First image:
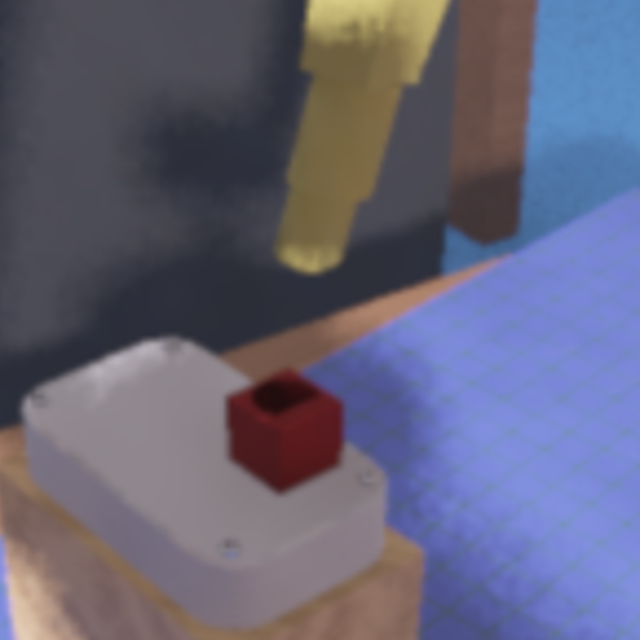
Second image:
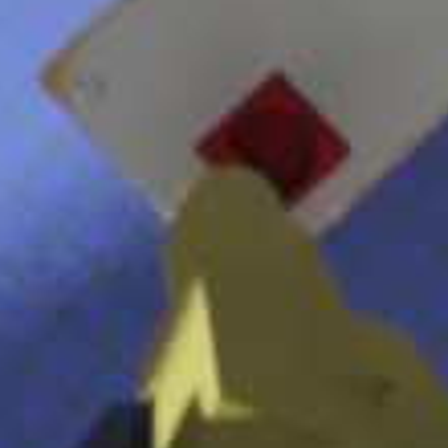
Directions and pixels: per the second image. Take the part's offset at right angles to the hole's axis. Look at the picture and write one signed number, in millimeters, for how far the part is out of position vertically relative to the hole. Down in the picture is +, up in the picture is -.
+3.9 mm

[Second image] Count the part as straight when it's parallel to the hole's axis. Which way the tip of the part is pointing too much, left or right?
It points too much to the left.

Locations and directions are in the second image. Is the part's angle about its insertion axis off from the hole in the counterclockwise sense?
Yes.

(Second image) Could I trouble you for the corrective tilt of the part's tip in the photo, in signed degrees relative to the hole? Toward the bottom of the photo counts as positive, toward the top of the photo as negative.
+13°

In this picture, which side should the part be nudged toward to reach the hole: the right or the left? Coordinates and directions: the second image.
It should be nudged toward the right.
